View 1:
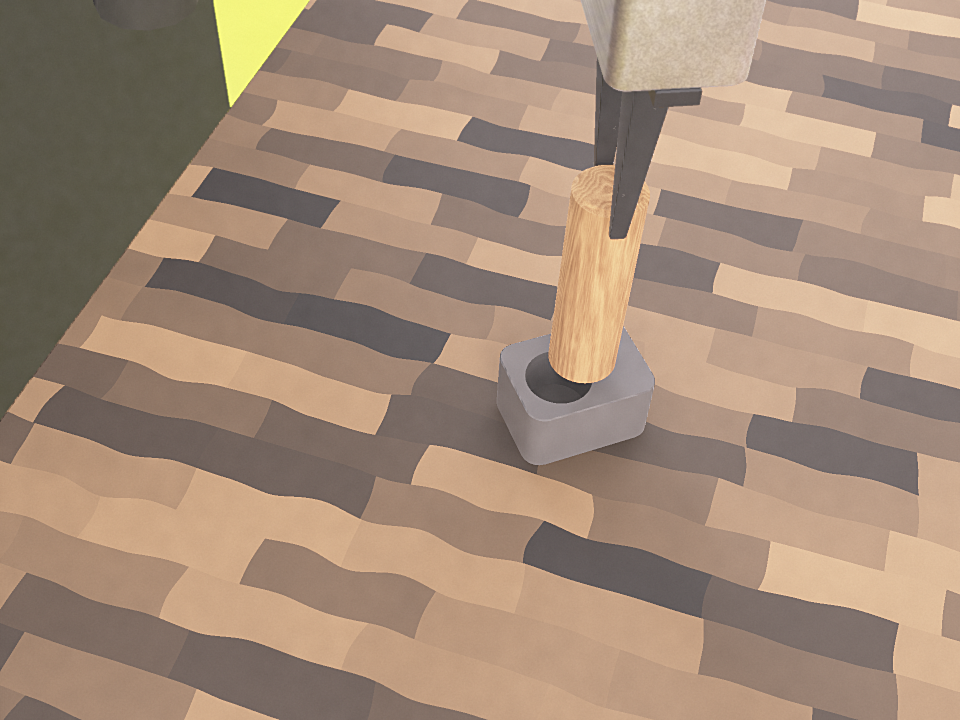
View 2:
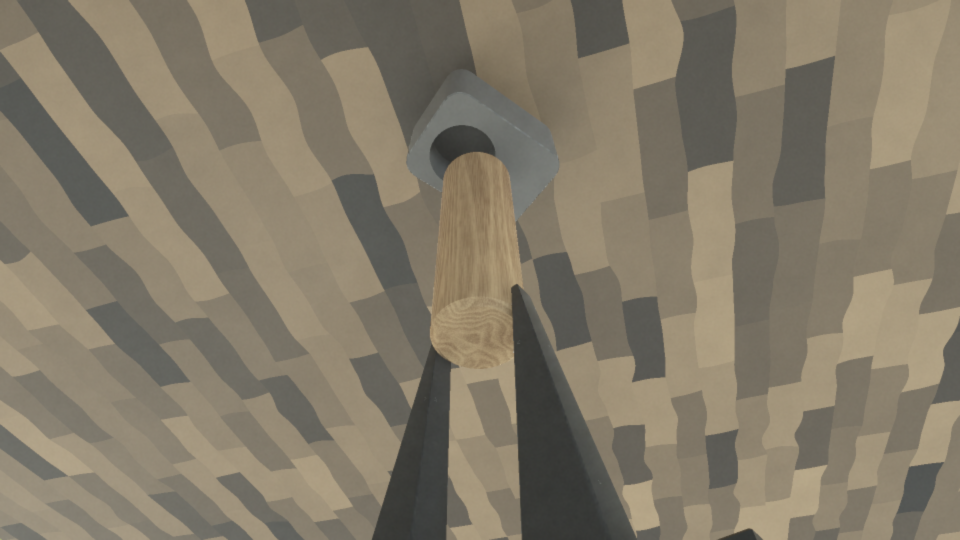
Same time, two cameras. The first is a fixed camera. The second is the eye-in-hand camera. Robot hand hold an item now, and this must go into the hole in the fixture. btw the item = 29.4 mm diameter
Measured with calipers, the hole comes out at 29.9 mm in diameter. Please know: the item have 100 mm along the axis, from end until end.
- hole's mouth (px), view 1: [558, 376]
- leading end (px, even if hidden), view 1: [581, 359]
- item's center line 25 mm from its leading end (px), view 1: [588, 321]
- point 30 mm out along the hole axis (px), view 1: [565, 331]
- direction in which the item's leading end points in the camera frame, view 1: [-0.05, 0.65, 0.76]
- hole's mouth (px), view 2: [462, 157]
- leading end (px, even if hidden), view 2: [476, 181]
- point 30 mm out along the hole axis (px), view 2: [461, 188]
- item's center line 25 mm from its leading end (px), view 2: [477, 209]
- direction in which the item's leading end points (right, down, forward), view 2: [-0.01, -0.60, 0.80]
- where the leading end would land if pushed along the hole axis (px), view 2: [476, 170]
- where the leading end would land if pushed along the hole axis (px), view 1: [579, 374]
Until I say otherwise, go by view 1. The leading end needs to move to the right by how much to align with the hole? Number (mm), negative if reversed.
-9
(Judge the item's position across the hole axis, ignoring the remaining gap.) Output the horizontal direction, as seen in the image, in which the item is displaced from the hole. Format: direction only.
right
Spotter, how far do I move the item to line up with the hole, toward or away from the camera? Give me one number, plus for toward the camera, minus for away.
+3 mm
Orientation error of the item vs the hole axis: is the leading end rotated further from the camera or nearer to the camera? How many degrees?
0.1° nearer
